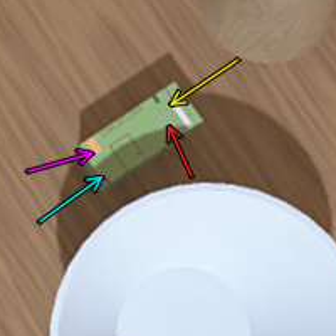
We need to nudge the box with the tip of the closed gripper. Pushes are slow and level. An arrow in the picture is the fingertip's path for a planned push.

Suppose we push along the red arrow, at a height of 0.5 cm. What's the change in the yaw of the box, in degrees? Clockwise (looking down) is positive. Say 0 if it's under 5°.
-22
